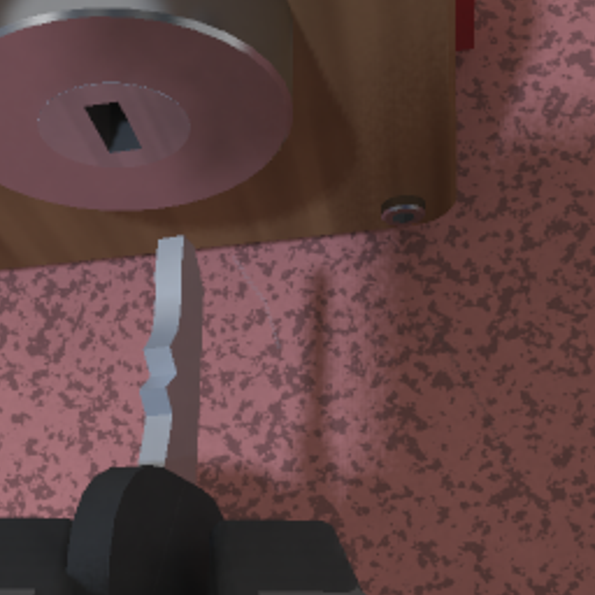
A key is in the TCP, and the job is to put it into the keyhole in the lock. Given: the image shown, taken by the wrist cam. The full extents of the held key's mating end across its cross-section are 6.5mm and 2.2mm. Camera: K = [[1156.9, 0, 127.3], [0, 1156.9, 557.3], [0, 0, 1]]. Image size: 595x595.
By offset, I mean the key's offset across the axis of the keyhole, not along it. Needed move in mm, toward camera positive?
-1.7 mm

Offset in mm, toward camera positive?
1.7 mm

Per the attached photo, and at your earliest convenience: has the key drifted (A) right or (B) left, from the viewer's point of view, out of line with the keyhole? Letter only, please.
A

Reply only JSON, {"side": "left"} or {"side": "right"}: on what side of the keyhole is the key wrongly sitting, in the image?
{"side": "right"}

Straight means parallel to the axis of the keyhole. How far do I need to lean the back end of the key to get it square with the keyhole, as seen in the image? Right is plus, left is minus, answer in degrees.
2°

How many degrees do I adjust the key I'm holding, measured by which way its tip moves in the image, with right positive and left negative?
-2°

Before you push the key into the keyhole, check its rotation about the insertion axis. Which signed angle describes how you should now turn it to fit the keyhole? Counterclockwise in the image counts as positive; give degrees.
-11°
